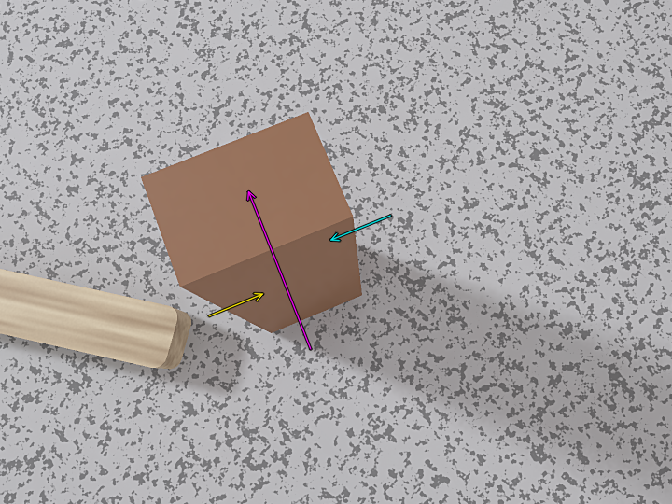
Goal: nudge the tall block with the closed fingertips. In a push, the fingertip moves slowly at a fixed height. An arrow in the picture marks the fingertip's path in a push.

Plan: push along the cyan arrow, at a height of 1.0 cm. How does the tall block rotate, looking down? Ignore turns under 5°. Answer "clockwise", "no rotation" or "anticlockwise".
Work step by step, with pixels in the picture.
The push goes from (390, 215) to (331, 239).
In the picture, it goes mostly left.
The center of mass is at (284, 253). Projected to the push's height, it's at (302, 280).
The push's line passes above the center of mass.
Pushing left, above the center of mass, turns it counterclockwise.
Answer: anticlockwise
